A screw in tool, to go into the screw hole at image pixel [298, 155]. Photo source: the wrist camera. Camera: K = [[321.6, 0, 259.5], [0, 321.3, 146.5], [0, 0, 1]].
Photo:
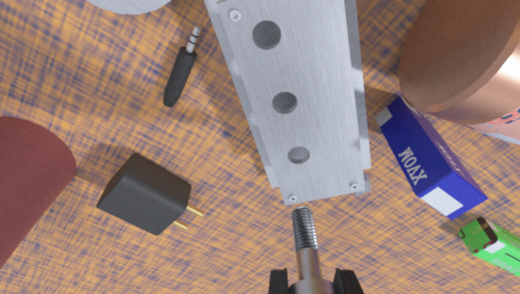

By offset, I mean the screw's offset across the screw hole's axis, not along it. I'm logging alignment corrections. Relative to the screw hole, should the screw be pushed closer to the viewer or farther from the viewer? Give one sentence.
It should be pushed closer to the viewer.

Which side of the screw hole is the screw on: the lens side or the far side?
the far side

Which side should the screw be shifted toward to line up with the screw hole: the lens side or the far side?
the lens side

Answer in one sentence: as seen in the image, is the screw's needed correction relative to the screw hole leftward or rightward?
Its needed correction is rightward.

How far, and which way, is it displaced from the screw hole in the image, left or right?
2.5 mm left

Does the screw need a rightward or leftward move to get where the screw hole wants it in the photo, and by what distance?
Rightward, 2.5 mm

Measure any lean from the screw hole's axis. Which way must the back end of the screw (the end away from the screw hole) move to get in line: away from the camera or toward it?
Toward it

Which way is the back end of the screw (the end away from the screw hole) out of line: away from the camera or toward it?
Away from the camera

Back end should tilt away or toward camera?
toward
